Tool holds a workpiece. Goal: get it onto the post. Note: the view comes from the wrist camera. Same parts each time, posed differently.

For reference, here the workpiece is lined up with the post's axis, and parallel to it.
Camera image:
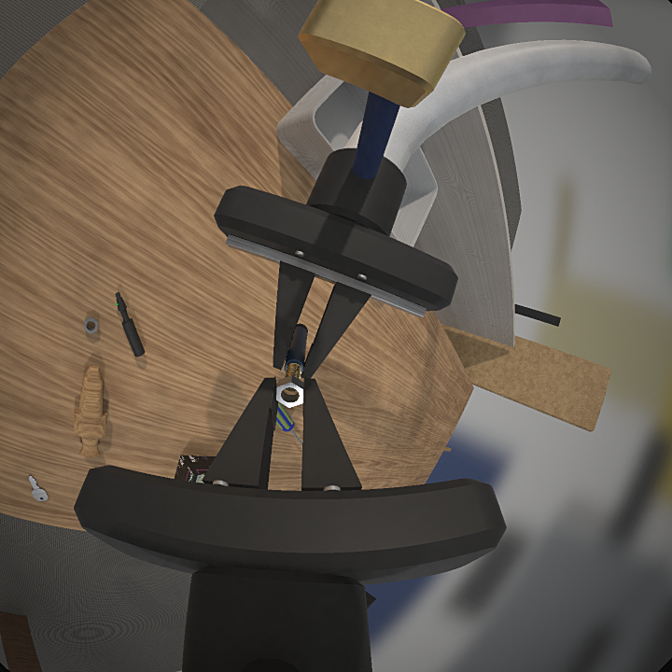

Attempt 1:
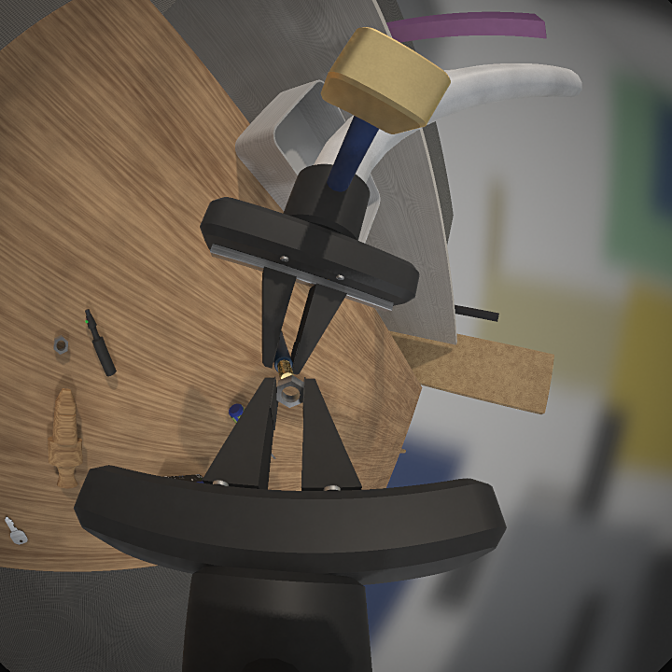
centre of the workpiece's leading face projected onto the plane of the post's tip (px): [287, 375]
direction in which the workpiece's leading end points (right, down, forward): [-0.11, -0.30, 0.95]

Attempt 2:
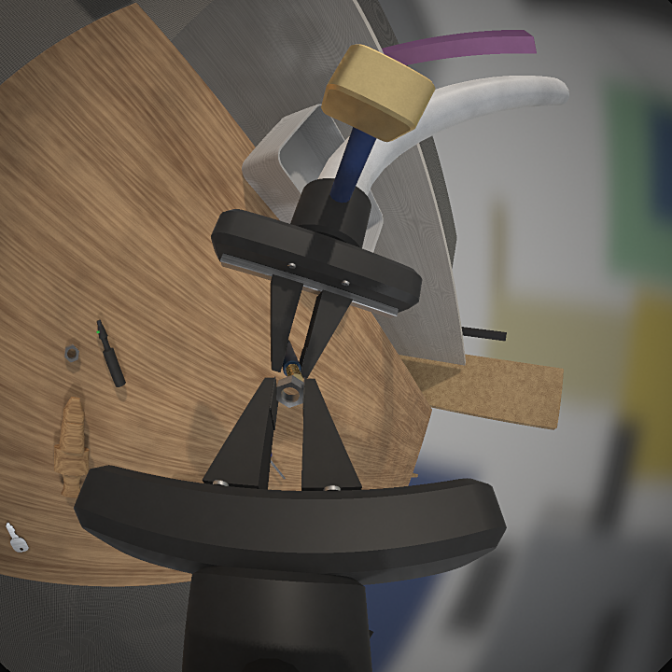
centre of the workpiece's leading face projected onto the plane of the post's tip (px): [288, 376]
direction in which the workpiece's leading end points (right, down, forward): [-0.05, -0.36, 0.93]

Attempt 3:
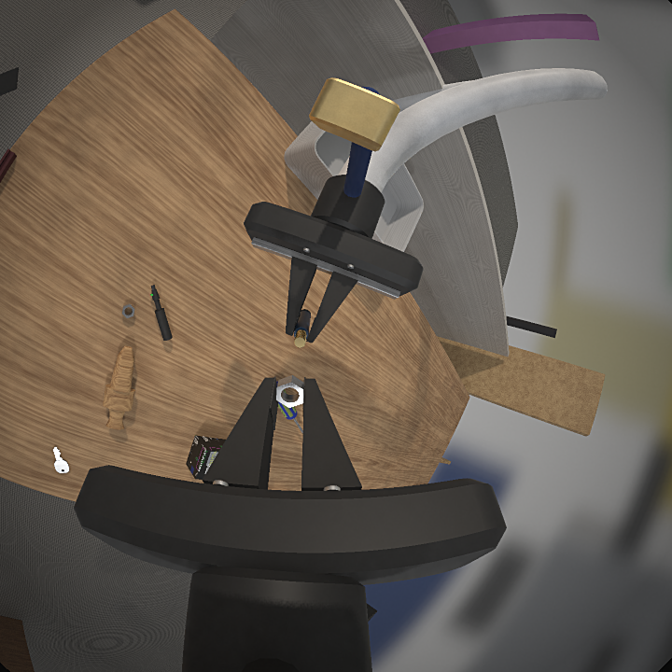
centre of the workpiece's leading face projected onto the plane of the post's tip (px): [298, 344]
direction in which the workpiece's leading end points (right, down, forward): [-0.05, -0.36, 0.93]

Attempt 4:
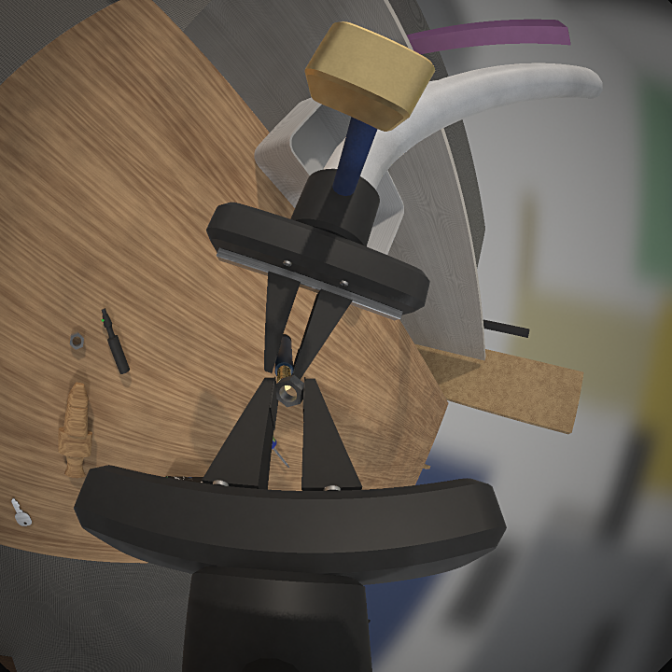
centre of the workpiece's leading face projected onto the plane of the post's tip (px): [292, 379]
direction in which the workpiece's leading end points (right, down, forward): [0.22, -0.23, 0.95]

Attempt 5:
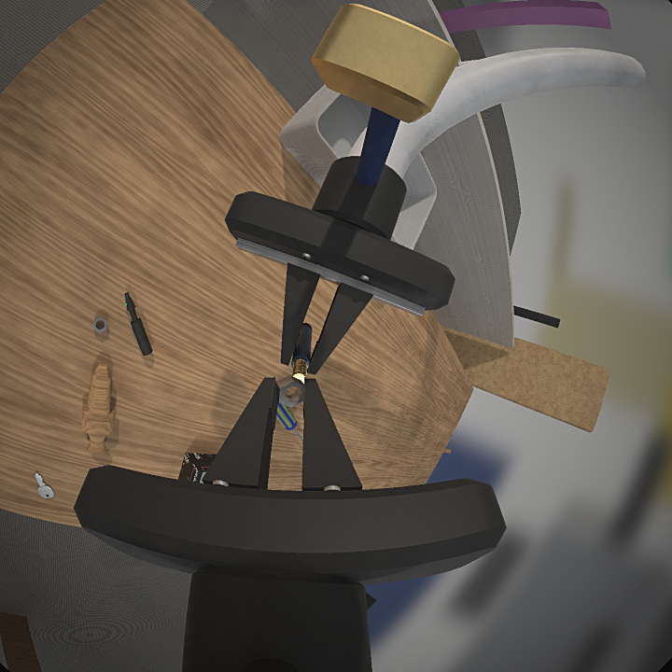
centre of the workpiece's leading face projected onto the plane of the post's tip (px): [290, 376]
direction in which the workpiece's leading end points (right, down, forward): [-0.41, -0.32, 0.85]
